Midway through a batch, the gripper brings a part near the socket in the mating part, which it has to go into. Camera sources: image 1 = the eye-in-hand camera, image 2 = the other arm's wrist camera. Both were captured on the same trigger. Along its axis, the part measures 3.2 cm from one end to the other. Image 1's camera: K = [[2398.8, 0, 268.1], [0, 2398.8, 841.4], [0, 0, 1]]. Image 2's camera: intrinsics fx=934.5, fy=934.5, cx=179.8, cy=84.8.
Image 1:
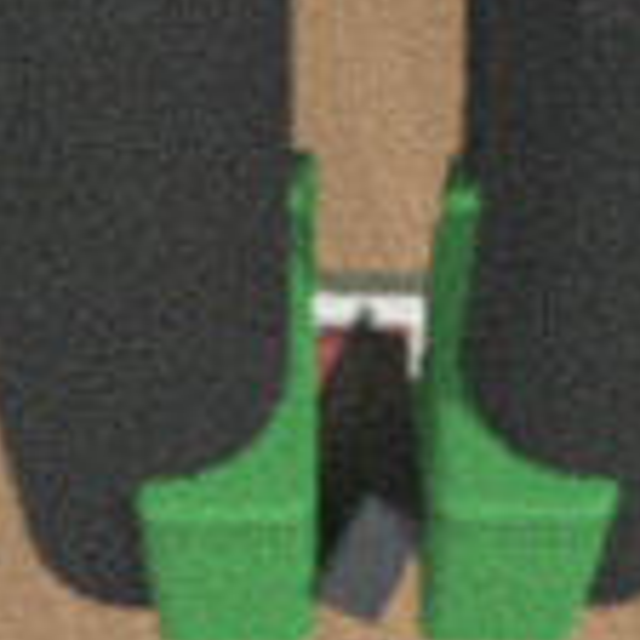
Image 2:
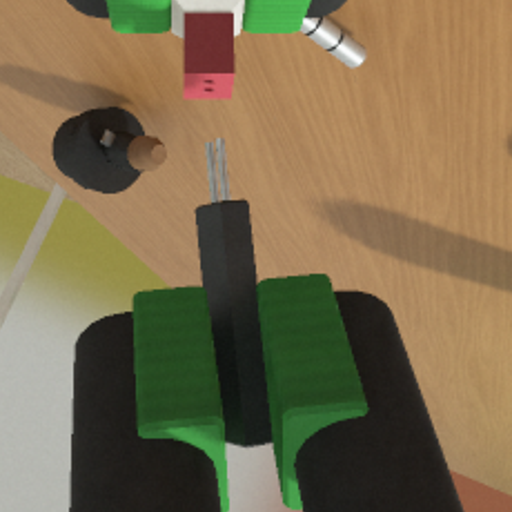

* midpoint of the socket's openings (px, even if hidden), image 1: [357, 412]
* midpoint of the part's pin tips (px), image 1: [355, 331]
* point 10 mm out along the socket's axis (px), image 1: [345, 445]
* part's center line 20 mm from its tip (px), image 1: [363, 462]
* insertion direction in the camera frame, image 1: [0.11, -0.36, 0.93]
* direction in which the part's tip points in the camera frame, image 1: [0.01, -0.52, 0.85]
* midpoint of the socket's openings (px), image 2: [208, 86]
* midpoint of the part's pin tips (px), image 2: [214, 140]
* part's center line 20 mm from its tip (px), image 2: [233, 322]
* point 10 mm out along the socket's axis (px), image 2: [209, 164]
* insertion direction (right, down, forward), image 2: [0.00, -0.93, 0.37]
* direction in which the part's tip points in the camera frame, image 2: [-0.10, -0.98, 0.19]
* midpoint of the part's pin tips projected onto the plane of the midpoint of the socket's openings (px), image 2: [213, 65]
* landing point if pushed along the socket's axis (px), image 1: [366, 307]
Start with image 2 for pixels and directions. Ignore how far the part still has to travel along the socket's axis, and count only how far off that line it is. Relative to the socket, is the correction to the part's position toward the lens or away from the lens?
Away from the lens
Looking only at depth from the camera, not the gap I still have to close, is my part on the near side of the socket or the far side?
It's on the near side.
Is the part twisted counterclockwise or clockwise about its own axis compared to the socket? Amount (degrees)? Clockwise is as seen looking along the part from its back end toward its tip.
25° clockwise
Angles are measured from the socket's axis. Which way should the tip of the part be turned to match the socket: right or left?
Right
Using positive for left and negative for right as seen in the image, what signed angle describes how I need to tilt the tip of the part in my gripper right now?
-5°
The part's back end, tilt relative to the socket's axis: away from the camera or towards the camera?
away
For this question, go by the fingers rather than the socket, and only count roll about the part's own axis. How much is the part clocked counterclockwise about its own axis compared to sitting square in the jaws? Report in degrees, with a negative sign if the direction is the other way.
-25
